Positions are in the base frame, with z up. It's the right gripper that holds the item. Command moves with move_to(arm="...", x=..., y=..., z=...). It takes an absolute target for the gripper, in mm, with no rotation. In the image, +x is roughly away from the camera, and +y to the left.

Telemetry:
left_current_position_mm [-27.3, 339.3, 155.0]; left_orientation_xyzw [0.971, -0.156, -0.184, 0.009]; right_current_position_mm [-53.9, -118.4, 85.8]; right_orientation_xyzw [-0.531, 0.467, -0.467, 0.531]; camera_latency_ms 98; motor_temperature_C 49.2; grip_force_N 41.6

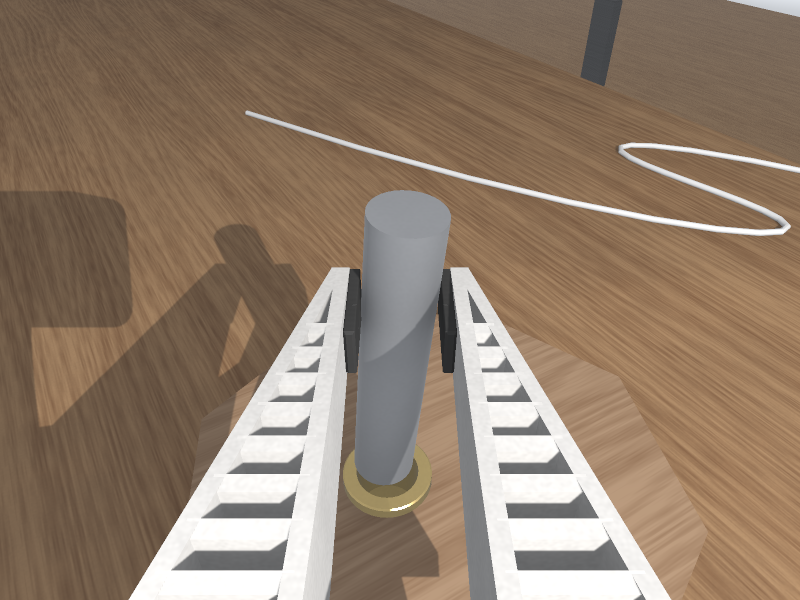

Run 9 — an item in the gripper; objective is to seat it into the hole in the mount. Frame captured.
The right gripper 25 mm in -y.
move_to(arm="right", x=-53.9, y=-143.4, z=85.8)
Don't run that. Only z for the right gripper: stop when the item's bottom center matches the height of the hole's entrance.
move_to(arm="right", x=-53.9, y=-118.4, z=82.4)
